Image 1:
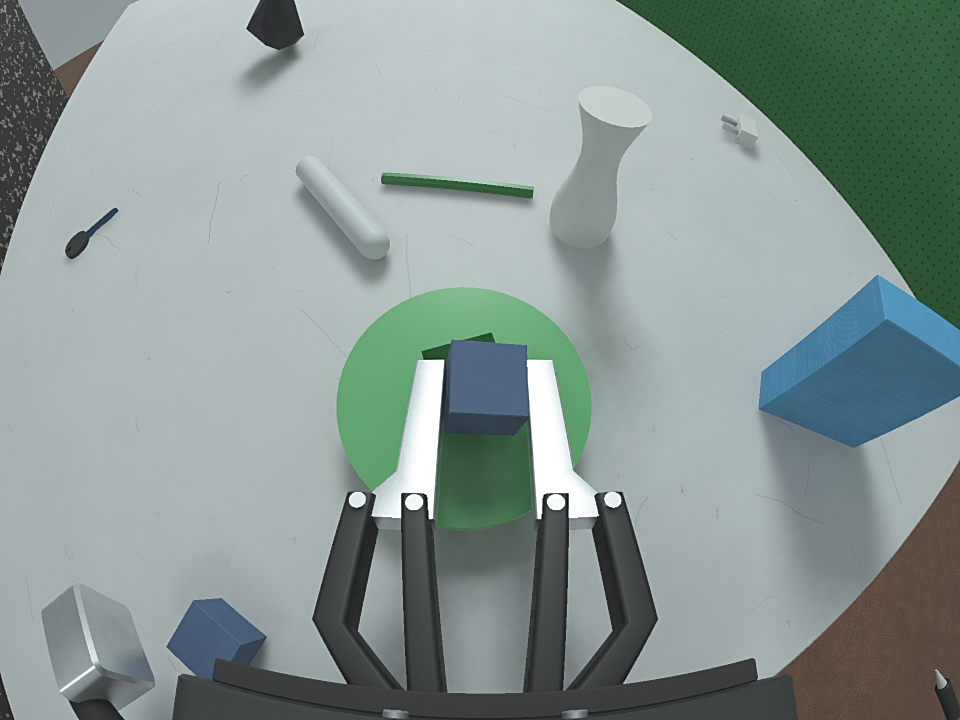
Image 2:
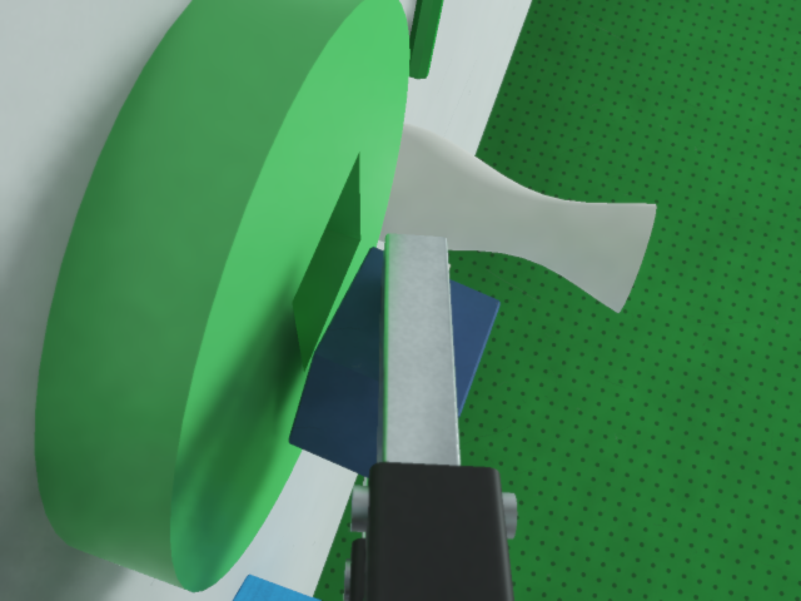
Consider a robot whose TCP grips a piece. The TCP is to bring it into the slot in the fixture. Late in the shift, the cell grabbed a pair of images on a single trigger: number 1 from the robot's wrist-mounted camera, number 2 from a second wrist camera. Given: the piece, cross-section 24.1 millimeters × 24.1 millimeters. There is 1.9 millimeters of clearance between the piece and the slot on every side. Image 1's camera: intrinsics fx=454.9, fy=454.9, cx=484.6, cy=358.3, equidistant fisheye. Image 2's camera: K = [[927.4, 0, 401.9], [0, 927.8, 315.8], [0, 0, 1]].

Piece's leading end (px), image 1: (478, 401)
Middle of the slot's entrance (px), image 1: (467, 373)
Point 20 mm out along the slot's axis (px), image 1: (468, 349)
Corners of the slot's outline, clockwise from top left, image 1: (421, 351), (491, 332), (515, 397), (441, 419)
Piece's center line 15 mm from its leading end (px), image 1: (486, 385)
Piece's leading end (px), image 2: (328, 344)
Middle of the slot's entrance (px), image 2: (330, 267)
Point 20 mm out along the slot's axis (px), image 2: (446, 305)
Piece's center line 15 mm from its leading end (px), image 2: (415, 382)
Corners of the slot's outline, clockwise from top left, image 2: (359, 151), (360, 239), (304, 373), (292, 302)
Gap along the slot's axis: 4.7 mm
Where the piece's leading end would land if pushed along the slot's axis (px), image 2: (301, 335)
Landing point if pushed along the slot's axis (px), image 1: (478, 405)
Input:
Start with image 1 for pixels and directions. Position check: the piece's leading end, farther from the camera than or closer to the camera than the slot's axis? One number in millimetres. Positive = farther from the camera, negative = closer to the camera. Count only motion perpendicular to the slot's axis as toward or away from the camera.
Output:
-12.1
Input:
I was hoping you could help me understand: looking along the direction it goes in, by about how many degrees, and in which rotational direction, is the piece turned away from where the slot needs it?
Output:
18° clockwise
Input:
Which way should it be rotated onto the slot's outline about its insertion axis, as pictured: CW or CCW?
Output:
CCW
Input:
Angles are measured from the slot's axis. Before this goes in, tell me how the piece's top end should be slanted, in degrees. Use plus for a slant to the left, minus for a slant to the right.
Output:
+7°
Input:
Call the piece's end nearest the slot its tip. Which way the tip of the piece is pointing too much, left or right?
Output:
It points too much to the left.
